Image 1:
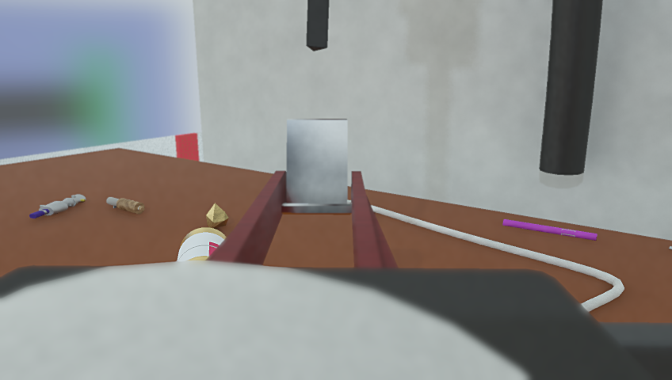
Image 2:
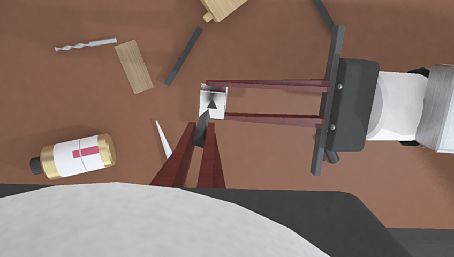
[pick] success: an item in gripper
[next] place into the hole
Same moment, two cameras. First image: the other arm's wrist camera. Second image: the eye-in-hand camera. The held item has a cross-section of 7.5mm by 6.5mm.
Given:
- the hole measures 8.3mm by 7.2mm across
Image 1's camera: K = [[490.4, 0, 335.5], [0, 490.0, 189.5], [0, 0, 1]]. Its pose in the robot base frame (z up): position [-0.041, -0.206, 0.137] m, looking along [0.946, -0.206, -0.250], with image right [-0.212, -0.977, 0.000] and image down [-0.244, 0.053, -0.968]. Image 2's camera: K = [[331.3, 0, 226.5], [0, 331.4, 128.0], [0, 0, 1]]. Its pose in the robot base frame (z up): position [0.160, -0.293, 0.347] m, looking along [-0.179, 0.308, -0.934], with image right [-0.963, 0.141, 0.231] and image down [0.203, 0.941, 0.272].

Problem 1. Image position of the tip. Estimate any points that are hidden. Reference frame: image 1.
(315, 49)
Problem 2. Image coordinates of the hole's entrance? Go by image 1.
(318, 122)
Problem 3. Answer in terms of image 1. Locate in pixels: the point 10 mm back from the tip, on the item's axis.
(316, 19)
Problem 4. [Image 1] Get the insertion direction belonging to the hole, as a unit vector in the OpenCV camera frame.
[0.00, 1.00, 0.02]
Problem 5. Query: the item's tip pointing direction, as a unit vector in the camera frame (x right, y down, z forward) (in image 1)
[-0.04, 1.00, 0.03]
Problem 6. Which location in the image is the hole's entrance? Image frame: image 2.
(212, 105)
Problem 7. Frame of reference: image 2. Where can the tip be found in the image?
(206, 114)
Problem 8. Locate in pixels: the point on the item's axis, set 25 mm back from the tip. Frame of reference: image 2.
(204, 123)
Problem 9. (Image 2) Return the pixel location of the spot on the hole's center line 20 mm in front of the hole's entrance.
(210, 111)
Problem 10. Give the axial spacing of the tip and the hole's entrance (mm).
25.6
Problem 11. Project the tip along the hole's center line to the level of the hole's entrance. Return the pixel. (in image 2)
(208, 106)
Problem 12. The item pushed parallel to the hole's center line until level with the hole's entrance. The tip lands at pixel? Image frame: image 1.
(315, 122)
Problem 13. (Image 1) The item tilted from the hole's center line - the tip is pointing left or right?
Left
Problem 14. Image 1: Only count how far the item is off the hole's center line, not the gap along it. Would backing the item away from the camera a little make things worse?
Yes
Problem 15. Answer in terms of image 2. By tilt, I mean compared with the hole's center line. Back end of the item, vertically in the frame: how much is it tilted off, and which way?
2°, up
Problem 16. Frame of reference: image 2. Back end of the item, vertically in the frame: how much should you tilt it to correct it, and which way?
2°, down
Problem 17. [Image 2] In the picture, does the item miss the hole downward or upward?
It misses downward in the picture.
